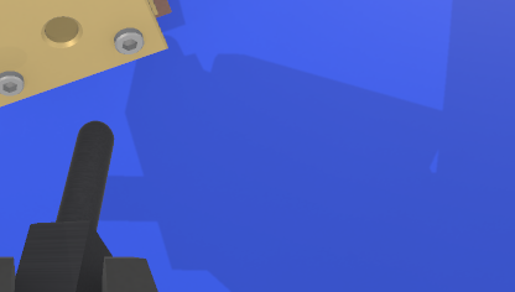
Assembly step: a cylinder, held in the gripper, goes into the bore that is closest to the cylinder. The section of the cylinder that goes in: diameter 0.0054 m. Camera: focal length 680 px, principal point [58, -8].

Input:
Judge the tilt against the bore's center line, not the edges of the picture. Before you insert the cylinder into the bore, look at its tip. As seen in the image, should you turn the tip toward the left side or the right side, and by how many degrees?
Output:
The left side, 16.8 degrees
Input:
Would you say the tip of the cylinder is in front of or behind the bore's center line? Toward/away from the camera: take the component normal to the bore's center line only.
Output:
Behind
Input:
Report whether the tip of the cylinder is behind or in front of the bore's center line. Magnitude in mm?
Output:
Behind, 2.9 mm
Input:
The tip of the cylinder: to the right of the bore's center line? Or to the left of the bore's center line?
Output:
Right
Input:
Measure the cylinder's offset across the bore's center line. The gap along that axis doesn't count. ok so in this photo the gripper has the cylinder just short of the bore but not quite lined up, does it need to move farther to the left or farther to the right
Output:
farther to the left
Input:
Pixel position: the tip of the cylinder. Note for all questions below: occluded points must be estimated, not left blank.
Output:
[98, 125]
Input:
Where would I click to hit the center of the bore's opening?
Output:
[61, 32]
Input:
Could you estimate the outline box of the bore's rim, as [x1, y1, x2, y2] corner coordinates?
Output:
[44, 19, 78, 45]
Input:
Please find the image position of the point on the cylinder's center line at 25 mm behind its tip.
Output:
[62, 287]
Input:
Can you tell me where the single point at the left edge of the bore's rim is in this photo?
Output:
[45, 34]
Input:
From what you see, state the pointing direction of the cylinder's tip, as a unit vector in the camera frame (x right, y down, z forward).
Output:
[0.22, -0.63, 0.74]
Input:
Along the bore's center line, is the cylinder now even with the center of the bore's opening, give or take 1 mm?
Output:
No
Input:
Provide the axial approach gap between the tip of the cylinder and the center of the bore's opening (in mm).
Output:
18.4 mm
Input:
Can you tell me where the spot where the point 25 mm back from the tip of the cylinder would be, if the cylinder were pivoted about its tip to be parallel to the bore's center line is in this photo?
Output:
[123, 286]
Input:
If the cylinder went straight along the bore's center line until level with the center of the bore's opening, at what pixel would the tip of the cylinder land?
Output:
[86, 42]
